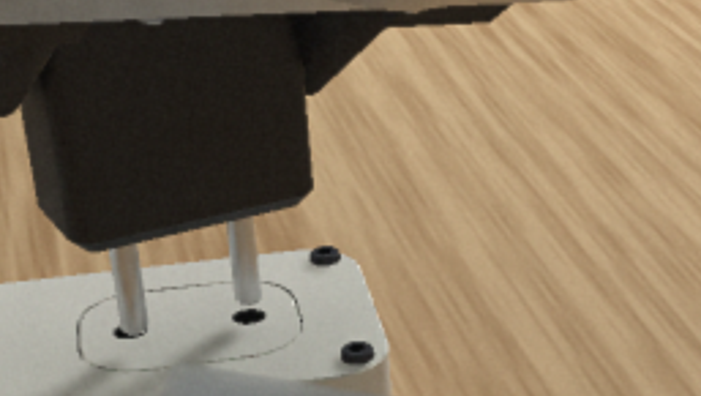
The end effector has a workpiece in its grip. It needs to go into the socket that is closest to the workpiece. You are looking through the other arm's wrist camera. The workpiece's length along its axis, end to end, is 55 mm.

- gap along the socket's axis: 3.6 mm
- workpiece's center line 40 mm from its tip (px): (161, 74)
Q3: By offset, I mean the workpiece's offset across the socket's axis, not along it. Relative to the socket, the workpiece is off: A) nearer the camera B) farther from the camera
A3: A
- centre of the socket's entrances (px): (190, 323)
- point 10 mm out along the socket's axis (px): (182, 268)
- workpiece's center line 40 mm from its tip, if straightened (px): (161, 74)
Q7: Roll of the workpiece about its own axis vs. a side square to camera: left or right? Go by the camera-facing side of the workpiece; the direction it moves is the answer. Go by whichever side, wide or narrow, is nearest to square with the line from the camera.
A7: right
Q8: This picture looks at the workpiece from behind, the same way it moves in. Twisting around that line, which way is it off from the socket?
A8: Counterclockwise.
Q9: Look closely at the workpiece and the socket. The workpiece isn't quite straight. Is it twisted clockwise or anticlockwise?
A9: anticlockwise
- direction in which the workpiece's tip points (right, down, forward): [0.00, 0.86, 0.51]
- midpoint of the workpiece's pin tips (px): (193, 314)
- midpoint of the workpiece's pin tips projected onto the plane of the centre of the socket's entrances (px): (195, 334)
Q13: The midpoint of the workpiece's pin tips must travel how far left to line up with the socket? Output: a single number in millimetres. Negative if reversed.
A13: 0.6
